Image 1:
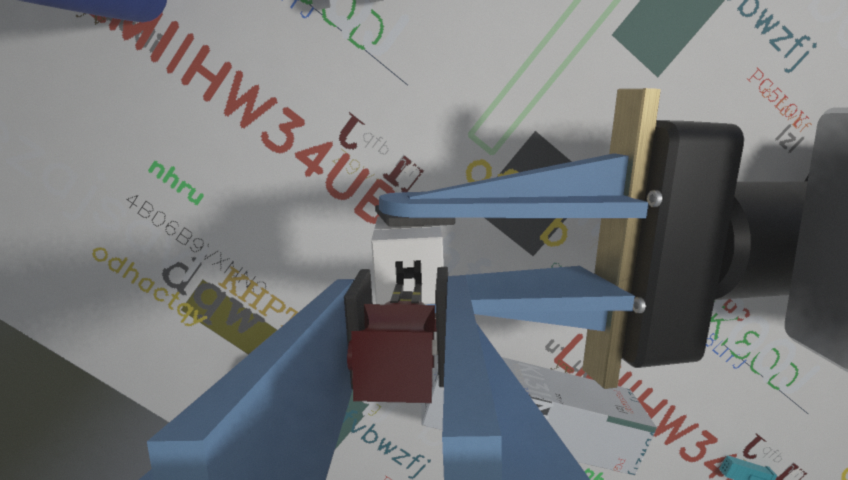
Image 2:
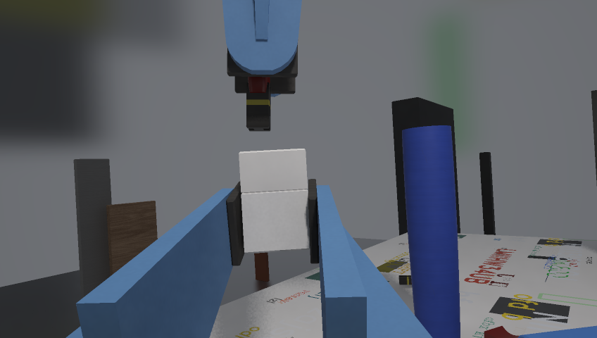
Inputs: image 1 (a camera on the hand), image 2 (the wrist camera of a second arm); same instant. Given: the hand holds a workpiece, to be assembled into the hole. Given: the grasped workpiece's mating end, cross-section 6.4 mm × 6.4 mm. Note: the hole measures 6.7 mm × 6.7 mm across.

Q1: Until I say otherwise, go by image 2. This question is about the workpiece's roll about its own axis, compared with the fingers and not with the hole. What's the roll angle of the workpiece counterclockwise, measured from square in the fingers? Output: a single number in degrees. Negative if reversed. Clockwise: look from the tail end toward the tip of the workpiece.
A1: -3
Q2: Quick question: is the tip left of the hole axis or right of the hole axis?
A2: Left
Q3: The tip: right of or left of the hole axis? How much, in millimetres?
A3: Left, 3.8 mm
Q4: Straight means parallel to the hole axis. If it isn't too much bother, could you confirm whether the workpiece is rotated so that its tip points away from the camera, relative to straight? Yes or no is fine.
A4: No
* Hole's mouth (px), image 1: [408, 273]
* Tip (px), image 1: [408, 296]
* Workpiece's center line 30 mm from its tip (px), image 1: [397, 345]
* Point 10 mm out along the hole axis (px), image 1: [408, 286]
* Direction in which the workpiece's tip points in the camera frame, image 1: [0.04, -0.22, 0.97]
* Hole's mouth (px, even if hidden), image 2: [272, 151]
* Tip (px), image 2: [258, 129]
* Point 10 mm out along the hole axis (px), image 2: [271, 117]
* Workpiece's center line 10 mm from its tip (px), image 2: [258, 95]
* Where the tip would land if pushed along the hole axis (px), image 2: [260, 152]
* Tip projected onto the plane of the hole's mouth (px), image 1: [409, 286]
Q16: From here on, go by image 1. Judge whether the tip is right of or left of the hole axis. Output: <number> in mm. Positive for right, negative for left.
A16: 0.2
